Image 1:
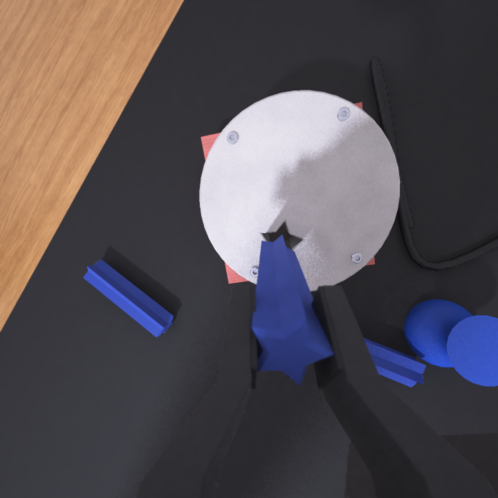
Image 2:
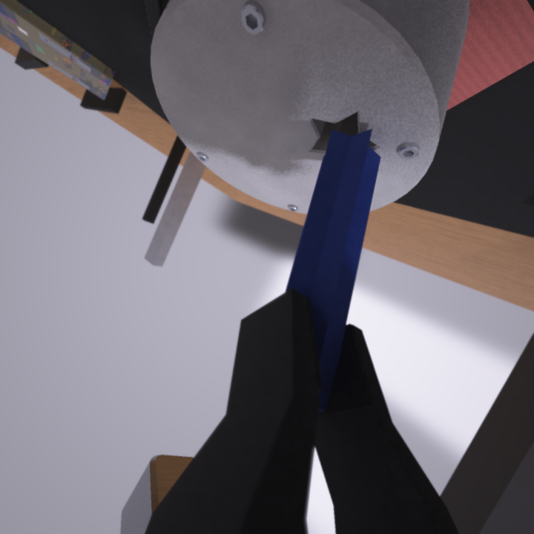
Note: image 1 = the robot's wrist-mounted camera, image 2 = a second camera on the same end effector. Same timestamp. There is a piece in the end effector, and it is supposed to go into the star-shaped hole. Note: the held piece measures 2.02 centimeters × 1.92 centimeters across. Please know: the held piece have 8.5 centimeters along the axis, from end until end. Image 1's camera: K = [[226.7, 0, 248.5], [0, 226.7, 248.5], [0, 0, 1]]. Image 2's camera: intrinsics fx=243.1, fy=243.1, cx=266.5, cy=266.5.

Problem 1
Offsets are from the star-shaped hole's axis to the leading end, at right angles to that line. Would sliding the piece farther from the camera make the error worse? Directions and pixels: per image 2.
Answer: No
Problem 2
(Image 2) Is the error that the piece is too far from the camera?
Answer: No
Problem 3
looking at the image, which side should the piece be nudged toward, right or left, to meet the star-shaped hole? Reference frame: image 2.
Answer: left
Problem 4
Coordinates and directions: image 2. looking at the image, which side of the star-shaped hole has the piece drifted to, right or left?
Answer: right
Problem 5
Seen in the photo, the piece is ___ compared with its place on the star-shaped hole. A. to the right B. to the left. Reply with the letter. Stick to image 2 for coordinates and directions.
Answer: A
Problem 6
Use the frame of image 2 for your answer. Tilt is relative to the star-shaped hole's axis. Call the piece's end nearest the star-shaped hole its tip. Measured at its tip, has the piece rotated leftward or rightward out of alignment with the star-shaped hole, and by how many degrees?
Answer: Leftward, 3°
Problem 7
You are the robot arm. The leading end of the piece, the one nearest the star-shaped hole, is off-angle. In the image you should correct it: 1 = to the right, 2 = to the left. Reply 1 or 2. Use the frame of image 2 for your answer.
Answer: 1
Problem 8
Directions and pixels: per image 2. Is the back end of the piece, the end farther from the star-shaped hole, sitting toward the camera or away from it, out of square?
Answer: Toward the camera
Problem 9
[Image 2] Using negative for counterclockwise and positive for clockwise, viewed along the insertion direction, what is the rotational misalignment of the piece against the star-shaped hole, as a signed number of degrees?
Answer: +10°
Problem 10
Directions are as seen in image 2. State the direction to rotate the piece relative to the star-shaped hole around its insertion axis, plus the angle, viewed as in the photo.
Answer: counterclockwise, 10°
